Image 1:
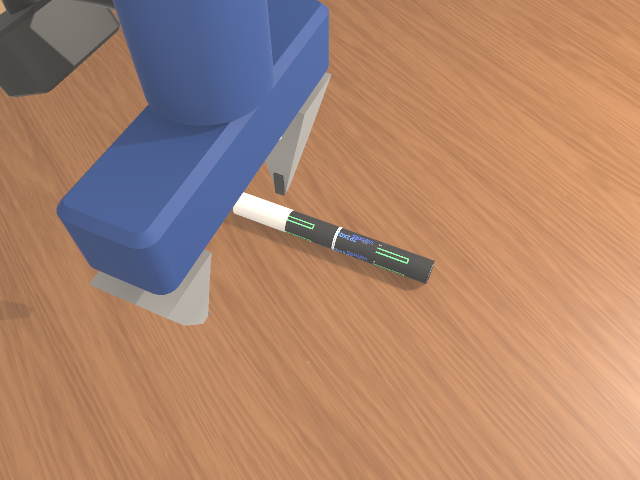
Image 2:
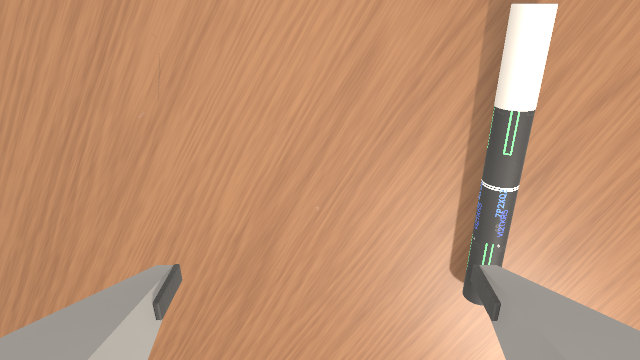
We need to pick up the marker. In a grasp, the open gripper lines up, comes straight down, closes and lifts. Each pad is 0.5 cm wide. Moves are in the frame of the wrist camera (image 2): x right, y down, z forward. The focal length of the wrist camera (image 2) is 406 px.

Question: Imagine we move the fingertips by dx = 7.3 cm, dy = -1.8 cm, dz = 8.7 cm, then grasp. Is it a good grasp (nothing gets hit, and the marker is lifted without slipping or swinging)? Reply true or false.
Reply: true
